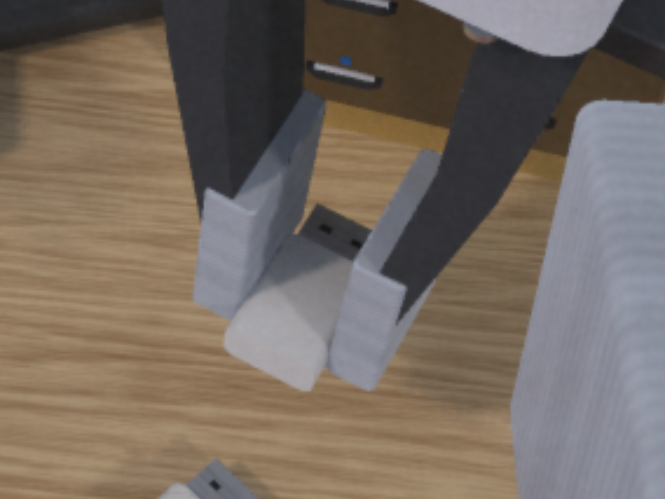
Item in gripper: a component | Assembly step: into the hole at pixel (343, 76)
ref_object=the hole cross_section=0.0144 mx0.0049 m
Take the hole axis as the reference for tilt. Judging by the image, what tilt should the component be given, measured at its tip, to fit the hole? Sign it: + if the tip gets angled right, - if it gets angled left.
-14°

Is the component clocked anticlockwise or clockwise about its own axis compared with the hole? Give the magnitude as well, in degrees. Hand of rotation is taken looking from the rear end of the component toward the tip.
Clockwise, 1 deg

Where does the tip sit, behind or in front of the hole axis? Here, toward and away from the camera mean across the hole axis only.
Behind

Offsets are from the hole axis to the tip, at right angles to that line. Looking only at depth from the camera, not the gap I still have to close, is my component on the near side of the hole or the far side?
It's on the far side.

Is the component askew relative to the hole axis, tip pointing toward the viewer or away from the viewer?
Away
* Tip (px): (350, 225)
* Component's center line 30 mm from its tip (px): (273, 352)
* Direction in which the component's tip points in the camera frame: [0.49, -0.73, 0.47]
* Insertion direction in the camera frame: [0.28, -0.84, 0.47]
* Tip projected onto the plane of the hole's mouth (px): (382, 108)
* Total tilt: 14 deg
